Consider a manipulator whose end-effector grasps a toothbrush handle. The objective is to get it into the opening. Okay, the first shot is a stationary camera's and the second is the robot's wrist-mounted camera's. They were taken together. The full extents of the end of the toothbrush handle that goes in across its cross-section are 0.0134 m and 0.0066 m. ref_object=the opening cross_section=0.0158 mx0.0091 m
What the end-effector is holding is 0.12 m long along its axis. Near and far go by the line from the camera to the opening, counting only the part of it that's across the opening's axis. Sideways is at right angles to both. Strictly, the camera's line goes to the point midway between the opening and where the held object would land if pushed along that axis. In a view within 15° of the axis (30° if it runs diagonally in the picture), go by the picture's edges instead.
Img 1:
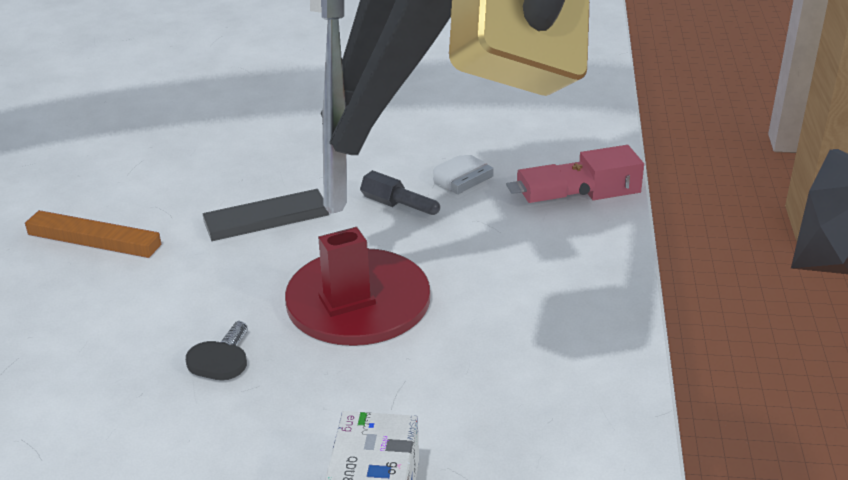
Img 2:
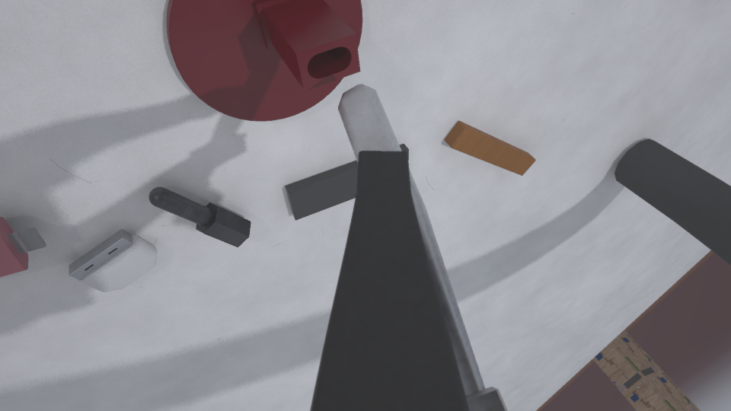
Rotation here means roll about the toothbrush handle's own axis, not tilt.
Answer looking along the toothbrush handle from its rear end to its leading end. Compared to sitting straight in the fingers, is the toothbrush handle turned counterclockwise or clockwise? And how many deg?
counterclockwise, 30°
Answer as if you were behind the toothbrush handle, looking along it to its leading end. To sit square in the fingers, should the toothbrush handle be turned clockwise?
yes
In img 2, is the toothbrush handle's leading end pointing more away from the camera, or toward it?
away
